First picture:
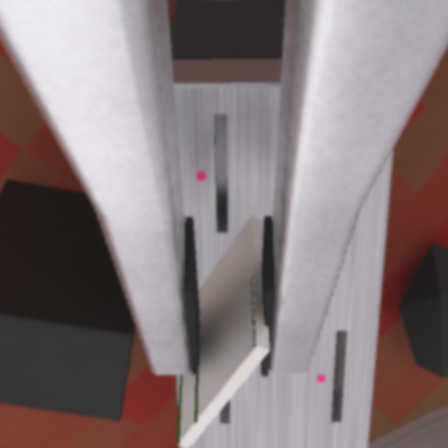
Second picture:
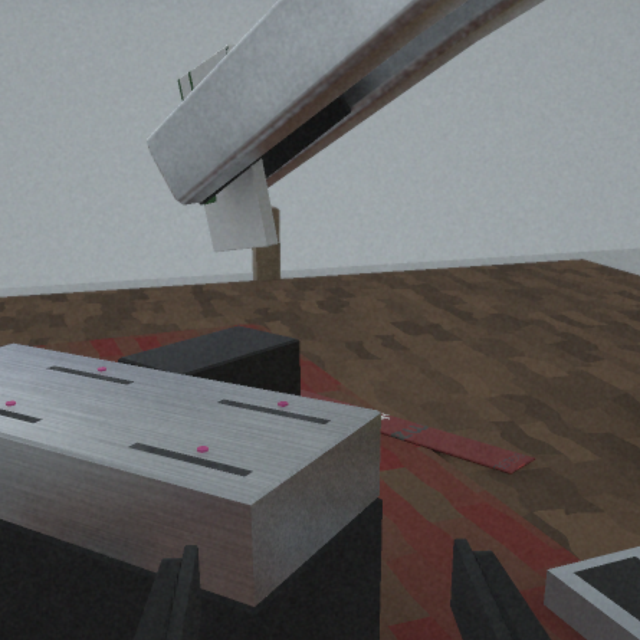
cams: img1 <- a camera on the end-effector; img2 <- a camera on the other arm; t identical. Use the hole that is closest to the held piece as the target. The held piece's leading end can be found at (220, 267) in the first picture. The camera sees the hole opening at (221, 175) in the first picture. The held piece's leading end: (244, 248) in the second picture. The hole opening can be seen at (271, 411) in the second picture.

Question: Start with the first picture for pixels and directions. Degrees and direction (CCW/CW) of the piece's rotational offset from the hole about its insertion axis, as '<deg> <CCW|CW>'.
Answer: 30 CW
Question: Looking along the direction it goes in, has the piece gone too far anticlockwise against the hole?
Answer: No
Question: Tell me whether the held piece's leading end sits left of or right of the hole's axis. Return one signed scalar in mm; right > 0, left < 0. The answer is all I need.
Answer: 0.0
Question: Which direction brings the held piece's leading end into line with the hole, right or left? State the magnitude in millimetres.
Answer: 0.0 mm
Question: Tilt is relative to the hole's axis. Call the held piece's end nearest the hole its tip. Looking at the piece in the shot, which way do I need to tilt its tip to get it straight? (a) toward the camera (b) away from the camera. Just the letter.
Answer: b
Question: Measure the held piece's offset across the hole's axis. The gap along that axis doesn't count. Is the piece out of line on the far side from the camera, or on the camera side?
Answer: On the far side from the camera, 5.1 mm.
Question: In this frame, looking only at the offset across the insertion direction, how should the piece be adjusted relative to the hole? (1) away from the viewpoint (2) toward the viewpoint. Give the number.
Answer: 2
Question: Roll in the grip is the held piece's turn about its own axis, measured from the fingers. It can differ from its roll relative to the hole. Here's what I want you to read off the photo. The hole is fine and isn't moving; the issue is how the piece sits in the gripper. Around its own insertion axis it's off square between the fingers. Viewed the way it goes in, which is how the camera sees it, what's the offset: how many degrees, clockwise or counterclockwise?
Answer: 30 degrees clockwise
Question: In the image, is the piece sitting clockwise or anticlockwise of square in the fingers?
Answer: clockwise
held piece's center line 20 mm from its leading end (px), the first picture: (220, 346)
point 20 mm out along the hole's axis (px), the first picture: (221, 215)
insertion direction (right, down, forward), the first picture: [-0.01, -0.54, 0.84]
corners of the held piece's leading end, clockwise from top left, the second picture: (214, 252), (223, 250), (278, 244), (267, 246)
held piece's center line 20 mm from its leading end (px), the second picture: (220, 134)
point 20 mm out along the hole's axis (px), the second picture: (269, 307)
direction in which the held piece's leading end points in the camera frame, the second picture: [0.19, 0.96, 0.23]
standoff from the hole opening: 30.3 mm
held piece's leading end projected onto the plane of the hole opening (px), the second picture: (249, 406)
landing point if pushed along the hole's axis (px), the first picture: (221, 200)
